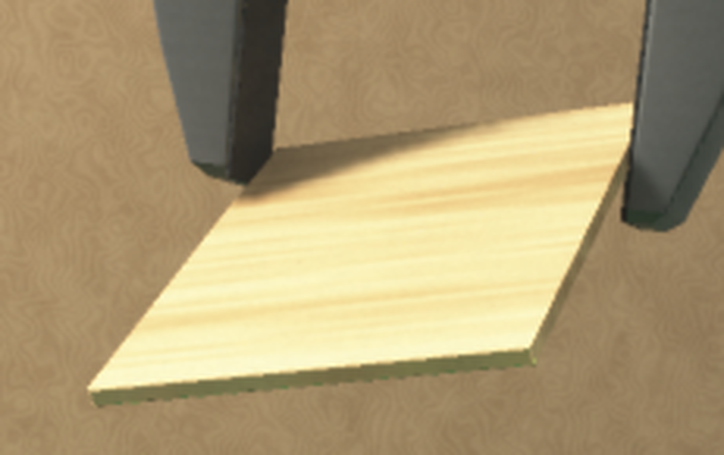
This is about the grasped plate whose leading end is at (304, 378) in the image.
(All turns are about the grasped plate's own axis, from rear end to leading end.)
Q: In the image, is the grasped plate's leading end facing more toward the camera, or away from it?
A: Toward
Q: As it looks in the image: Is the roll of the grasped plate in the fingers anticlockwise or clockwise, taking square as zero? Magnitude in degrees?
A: 12.8 degrees anticlockwise
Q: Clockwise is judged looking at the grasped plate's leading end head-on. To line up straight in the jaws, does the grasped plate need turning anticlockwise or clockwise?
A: Clockwise
